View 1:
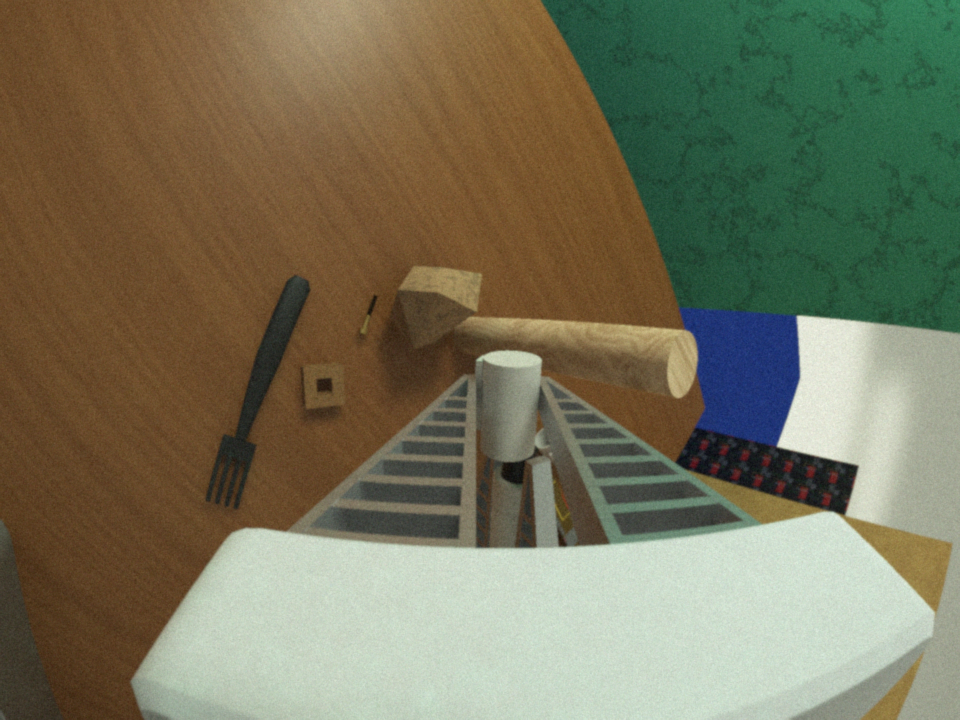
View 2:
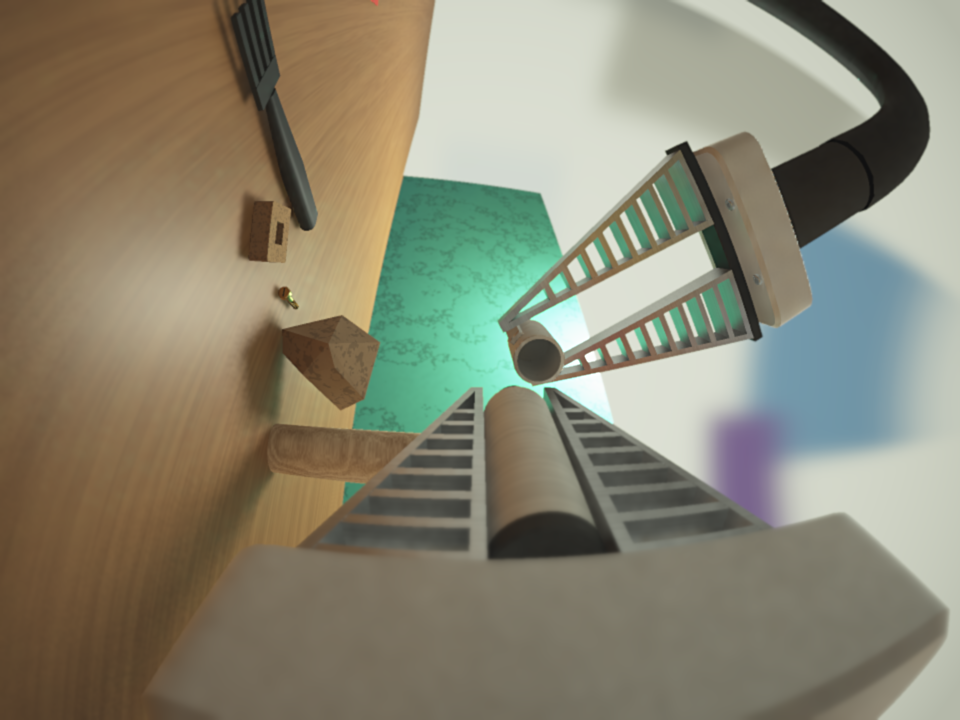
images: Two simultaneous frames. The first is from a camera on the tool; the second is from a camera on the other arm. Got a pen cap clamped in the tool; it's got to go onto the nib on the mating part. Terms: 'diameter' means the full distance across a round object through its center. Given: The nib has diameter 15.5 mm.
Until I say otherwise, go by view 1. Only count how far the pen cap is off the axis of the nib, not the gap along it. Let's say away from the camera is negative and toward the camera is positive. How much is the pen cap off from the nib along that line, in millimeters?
+16.0 mm

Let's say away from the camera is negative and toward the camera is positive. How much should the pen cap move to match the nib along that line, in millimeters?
-16.0 mm

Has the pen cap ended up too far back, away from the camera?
No

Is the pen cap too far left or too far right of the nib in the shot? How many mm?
Left, 5.4 mm

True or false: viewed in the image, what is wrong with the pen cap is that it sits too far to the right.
False

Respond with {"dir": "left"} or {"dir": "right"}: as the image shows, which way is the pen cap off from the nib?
{"dir": "left"}
